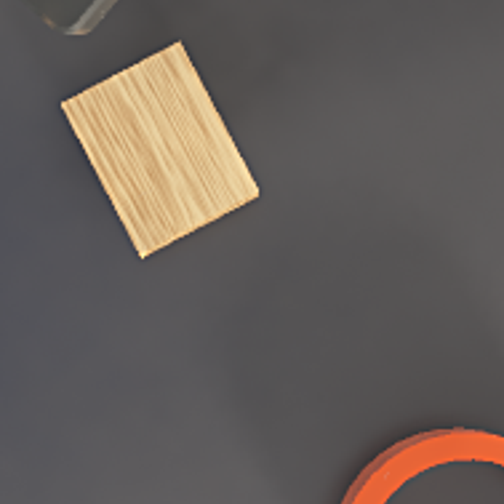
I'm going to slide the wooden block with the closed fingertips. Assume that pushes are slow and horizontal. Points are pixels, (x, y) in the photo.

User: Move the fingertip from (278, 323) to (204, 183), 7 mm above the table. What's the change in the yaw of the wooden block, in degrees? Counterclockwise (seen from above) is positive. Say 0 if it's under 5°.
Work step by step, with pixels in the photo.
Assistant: In the photo, it goes mostly up.
The center of mass is at (160, 150).
The push's line passes right of the center of mass.
Pushing up, right of the center of mass, turns it counterclockwise.
Answer: 21
